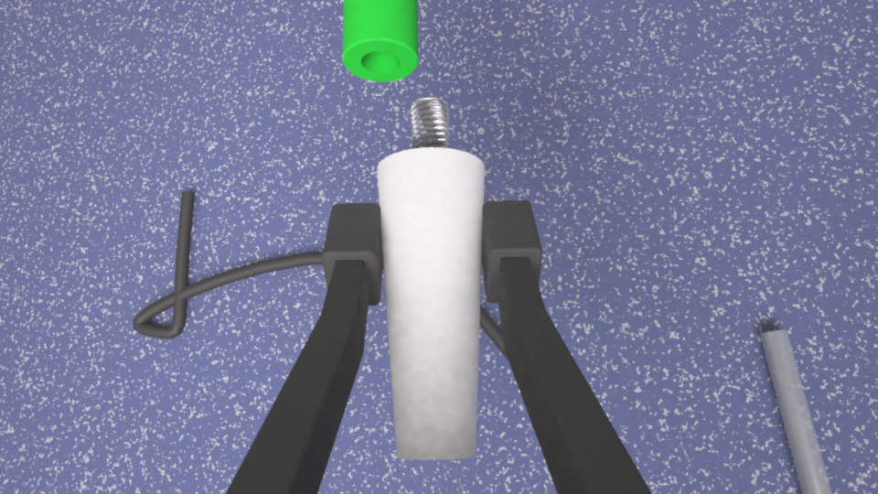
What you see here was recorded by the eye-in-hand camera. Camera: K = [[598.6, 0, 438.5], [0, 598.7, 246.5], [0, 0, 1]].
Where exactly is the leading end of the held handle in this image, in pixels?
(429, 105)
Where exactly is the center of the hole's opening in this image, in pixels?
(380, 62)
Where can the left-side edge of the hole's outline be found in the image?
(361, 62)
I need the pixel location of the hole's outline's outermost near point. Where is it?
(379, 51)
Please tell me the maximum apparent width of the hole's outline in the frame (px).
39 px
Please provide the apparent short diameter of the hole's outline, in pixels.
22 px
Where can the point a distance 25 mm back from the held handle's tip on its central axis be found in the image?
(431, 217)
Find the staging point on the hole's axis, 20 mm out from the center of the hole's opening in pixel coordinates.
(380, 145)
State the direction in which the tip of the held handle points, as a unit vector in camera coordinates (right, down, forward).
[-0.02, -0.96, 0.27]
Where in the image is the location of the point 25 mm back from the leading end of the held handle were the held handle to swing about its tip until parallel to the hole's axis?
(431, 217)
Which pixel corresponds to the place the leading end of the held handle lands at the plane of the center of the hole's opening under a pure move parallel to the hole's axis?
(428, 55)
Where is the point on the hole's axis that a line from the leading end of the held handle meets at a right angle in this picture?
(380, 111)
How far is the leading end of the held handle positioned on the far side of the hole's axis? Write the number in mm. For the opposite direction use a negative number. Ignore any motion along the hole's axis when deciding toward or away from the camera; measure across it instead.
-3
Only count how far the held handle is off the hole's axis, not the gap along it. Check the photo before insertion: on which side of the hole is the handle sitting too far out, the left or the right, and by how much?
The right, 11 mm
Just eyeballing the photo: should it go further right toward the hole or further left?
It should go further left.
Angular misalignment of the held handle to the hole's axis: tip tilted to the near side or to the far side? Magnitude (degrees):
0°
